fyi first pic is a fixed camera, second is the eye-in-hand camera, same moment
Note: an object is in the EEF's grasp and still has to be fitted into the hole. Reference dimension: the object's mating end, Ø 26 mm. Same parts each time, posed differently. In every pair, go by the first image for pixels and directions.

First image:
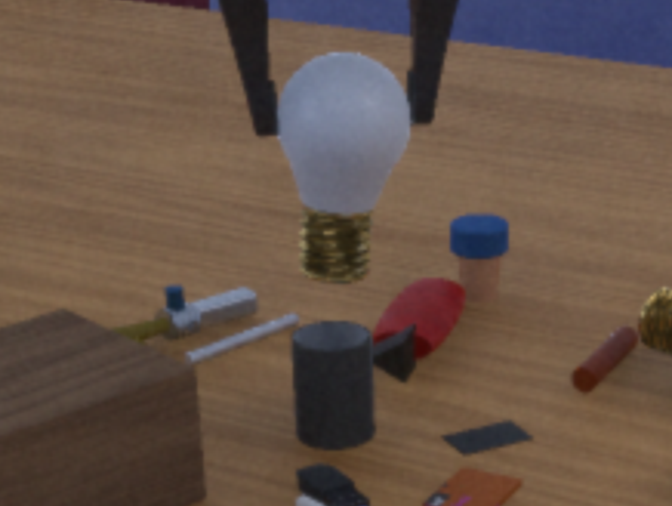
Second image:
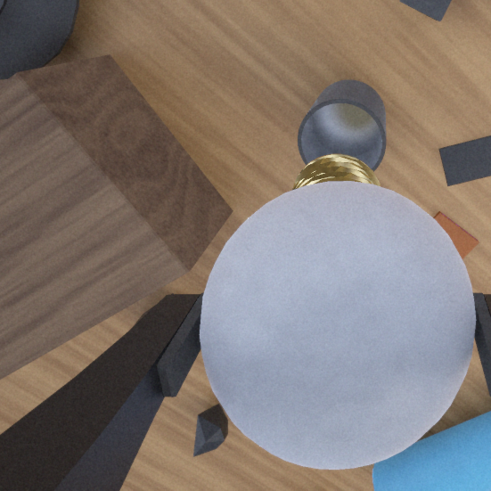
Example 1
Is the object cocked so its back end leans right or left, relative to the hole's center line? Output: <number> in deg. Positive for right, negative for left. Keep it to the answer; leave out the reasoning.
6

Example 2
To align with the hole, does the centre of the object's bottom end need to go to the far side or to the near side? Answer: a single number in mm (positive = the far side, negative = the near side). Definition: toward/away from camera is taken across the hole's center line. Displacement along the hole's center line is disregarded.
7.1

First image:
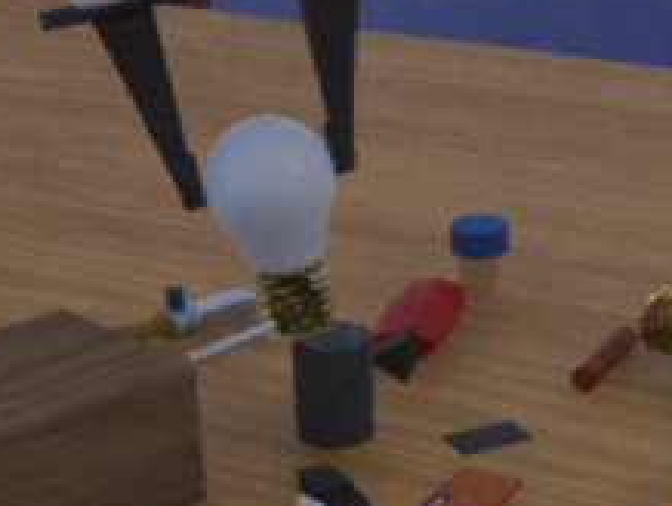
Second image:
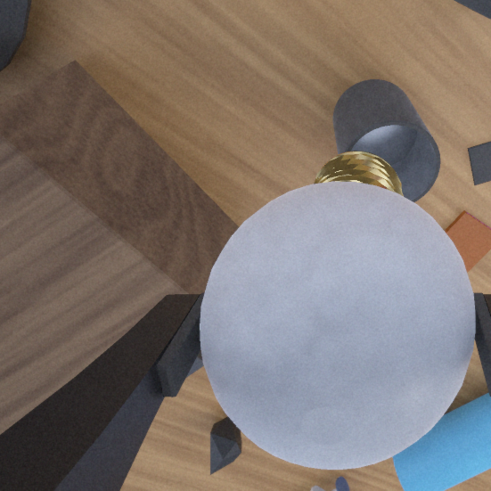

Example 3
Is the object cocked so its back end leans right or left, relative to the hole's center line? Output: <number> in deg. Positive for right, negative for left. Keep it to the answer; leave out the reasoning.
-10

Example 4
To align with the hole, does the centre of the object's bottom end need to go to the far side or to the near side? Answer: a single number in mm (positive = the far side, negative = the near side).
5.7

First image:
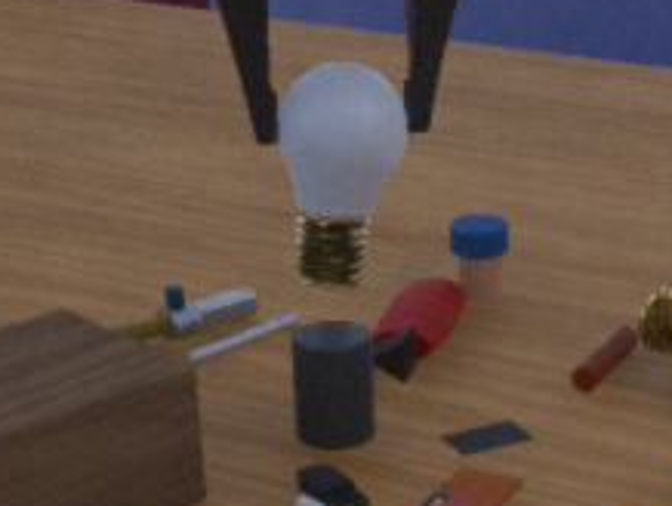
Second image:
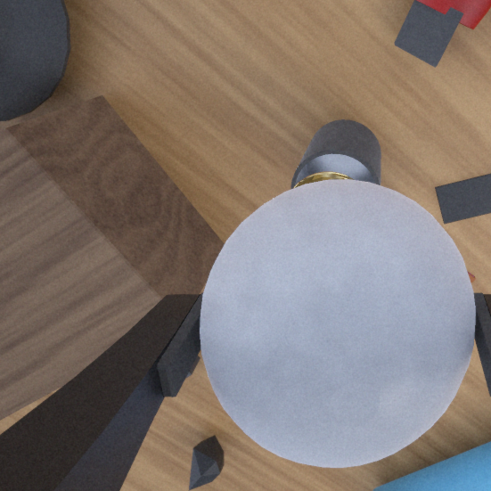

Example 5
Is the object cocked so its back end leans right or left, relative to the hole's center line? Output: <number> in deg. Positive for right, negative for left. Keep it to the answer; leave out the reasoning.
8

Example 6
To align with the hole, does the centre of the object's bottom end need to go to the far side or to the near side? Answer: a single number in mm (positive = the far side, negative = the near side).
-2.4

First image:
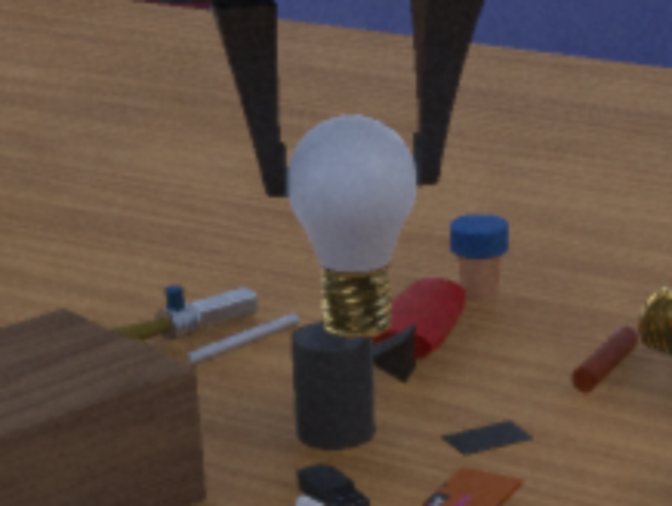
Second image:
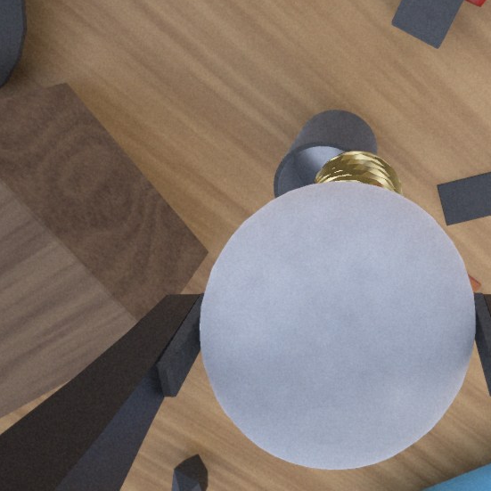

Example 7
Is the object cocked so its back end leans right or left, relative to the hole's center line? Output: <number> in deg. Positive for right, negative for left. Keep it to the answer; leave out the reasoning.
0

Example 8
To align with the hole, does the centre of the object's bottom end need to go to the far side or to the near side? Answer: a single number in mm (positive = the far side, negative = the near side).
-2.3

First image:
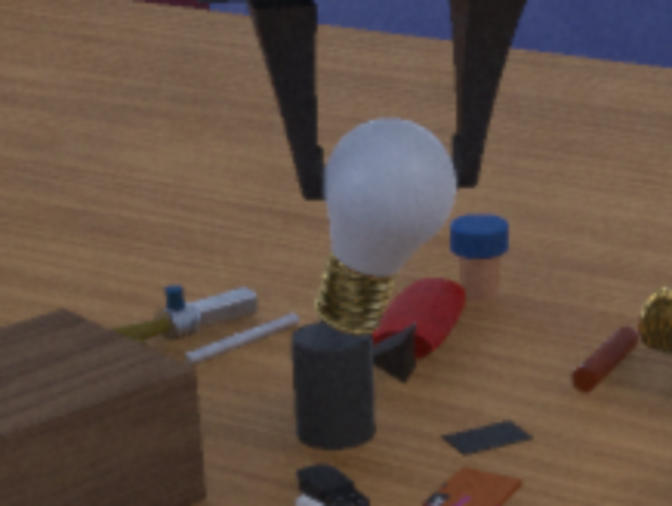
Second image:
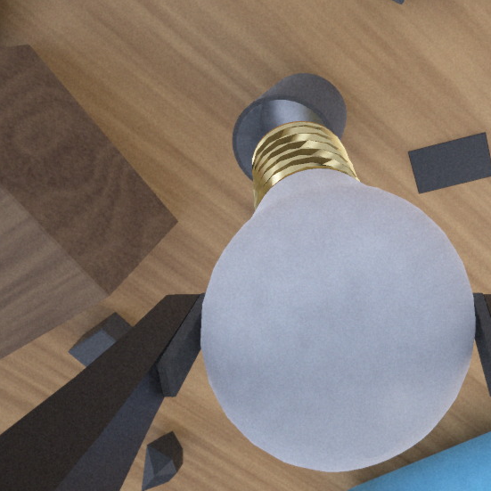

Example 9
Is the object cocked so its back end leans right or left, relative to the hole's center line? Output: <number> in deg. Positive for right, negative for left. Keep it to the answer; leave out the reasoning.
18

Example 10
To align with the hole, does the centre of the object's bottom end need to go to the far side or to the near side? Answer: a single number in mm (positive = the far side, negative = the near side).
1.0
